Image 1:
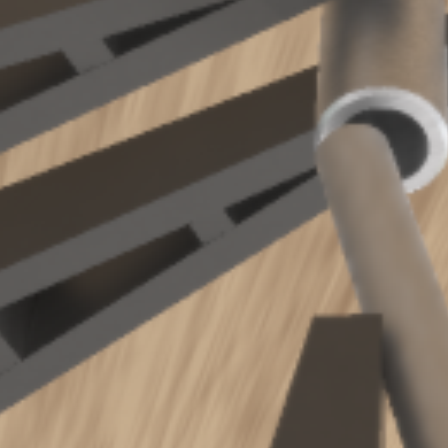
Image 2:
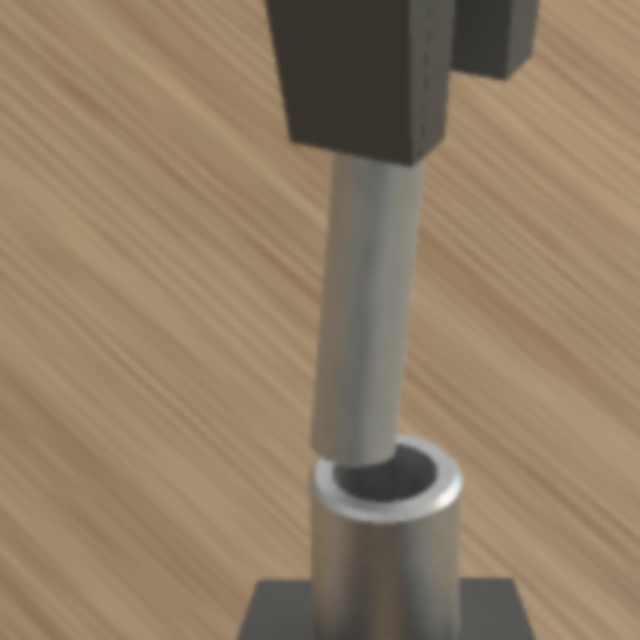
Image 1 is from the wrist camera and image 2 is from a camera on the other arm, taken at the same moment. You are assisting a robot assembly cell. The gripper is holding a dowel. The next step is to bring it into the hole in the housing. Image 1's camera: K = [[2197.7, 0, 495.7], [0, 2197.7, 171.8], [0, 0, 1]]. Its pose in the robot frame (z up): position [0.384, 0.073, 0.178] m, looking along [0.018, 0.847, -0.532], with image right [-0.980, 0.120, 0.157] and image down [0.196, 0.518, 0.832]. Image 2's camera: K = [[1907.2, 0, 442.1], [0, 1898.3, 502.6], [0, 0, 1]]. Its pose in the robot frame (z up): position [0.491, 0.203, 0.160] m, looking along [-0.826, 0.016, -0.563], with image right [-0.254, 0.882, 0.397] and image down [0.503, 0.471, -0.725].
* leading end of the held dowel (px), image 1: (351, 152)
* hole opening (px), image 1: (382, 146)
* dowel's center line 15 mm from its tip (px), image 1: (396, 287)
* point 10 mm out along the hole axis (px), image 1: (380, 234)
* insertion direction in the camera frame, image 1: [-0.03, -0.58, 0.81]
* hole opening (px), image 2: (385, 471)
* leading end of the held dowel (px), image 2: (352, 451)
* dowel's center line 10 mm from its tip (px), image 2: (366, 294)
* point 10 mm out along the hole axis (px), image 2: (384, 331)
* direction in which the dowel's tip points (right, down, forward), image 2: [-0.10, 0.90, 0.42]
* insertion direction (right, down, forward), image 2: [-0.01, 0.81, 0.58]
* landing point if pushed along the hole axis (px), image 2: (352, 483)
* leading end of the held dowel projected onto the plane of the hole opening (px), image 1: (352, 132)

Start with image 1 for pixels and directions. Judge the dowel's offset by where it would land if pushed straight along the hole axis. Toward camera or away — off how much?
1 mm toward the camera.

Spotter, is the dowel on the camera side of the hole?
Yes

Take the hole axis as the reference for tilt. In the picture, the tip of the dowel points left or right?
left

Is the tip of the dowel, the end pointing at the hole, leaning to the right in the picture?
No

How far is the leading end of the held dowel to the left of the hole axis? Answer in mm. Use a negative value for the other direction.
2

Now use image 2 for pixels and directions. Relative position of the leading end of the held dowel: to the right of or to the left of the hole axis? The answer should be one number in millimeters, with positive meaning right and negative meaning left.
-2

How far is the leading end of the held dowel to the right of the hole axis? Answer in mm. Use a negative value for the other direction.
-2
